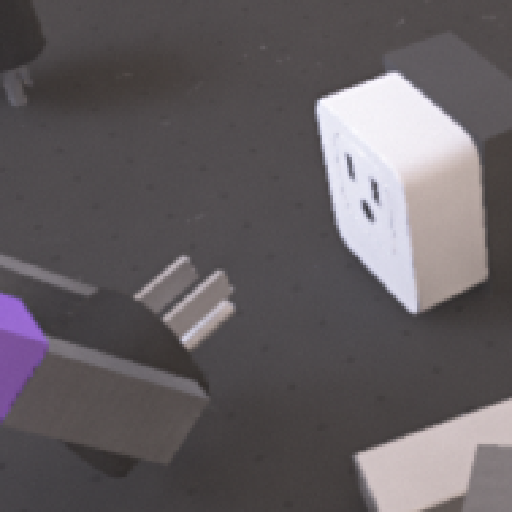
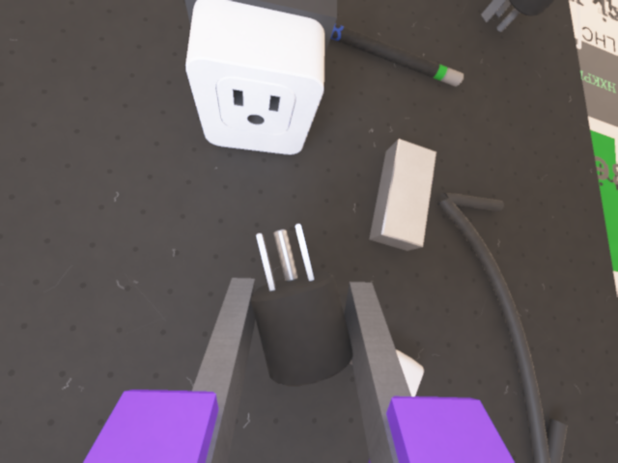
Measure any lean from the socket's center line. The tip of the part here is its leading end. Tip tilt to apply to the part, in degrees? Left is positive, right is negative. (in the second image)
-17.2°

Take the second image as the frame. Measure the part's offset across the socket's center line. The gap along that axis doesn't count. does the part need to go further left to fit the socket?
yes

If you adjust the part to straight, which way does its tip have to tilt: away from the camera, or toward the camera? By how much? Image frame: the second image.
Away from the camera, 8.2 degrees
